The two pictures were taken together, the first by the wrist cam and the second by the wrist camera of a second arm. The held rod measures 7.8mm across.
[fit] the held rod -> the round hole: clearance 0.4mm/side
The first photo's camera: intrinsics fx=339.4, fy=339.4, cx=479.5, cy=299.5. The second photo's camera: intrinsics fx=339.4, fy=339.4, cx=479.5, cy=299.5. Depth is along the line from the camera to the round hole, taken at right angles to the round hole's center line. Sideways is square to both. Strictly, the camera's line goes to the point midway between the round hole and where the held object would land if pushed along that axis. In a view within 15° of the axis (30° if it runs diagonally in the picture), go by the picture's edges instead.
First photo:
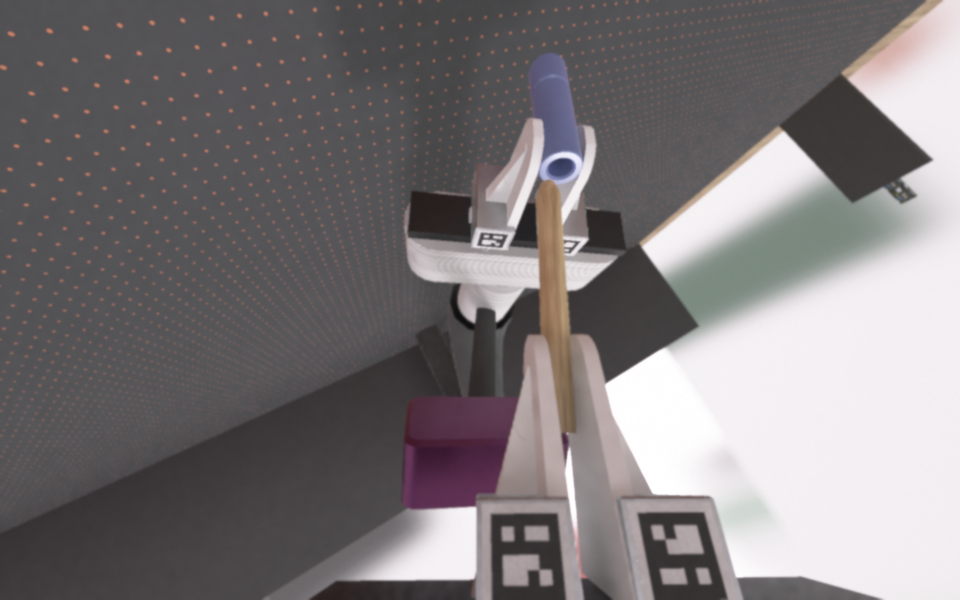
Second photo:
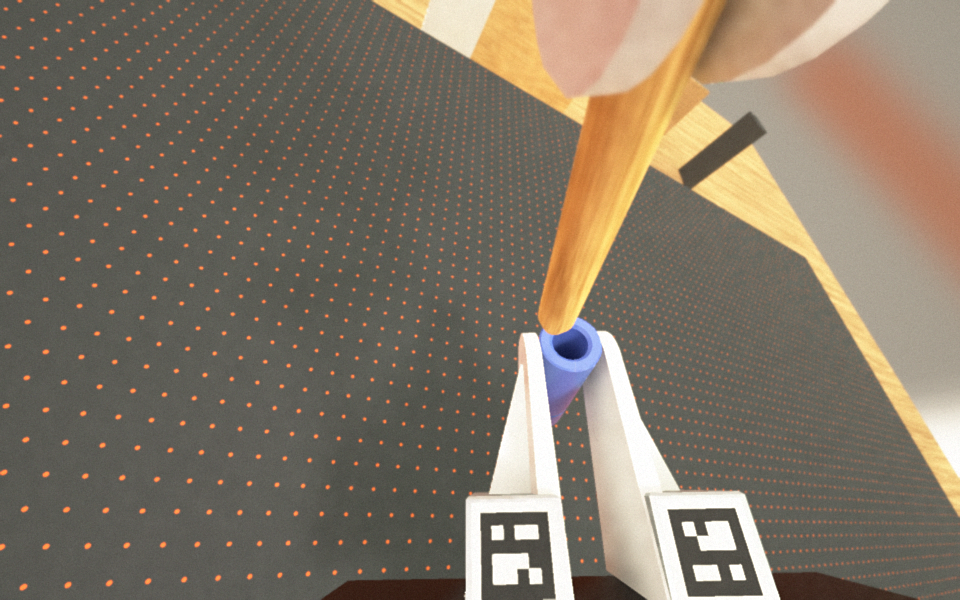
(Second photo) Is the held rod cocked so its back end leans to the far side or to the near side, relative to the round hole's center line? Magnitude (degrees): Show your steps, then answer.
If it were straight, the held rod would be seen about 31° from end-on
It's seen about 27° from end-on
Its back end leans 31 - 27 = 4° to the near side, so its leading end points to the far side
=> 4° to the near side

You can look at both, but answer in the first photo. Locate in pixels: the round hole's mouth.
(560, 169)

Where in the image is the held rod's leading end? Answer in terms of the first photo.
(547, 184)

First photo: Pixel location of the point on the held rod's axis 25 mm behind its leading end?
(551, 250)

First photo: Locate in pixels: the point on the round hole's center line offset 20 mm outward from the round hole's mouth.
(567, 215)

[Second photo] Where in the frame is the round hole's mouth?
(570, 341)

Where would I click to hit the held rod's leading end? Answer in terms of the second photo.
(553, 325)

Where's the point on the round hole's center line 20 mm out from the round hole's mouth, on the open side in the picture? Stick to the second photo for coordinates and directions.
(591, 294)

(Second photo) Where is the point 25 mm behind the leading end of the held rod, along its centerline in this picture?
(576, 259)

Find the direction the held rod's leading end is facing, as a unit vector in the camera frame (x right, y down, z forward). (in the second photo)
[0.04, 0.49, 0.87]

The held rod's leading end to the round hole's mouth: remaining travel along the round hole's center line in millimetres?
7.9 mm

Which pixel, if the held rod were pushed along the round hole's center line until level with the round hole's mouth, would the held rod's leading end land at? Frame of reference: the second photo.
(548, 341)

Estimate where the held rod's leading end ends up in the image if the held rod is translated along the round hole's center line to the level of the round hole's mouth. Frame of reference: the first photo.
(545, 166)

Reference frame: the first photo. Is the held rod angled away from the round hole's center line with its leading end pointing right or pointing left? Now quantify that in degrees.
3° right
